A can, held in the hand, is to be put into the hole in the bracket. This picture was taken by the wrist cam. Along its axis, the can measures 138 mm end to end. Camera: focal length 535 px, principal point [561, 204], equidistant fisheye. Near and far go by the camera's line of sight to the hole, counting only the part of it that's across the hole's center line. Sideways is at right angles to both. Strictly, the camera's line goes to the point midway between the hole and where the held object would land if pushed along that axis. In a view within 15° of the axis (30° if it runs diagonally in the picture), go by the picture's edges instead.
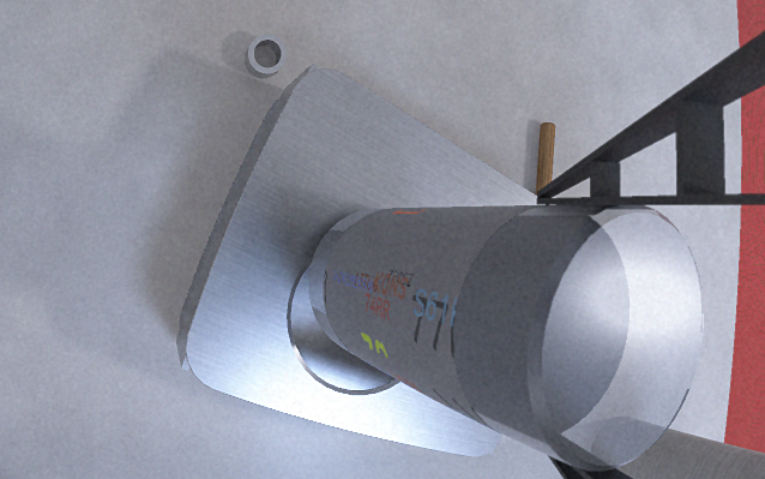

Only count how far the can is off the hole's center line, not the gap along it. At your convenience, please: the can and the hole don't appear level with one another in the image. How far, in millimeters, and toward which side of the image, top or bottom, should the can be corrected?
Toward the bottom, 15.6 mm
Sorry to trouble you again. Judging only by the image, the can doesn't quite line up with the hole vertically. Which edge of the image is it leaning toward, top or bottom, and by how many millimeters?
Top, 15.6 mm
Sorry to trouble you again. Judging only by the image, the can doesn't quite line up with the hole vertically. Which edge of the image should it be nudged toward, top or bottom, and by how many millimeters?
Bottom, 15.6 mm
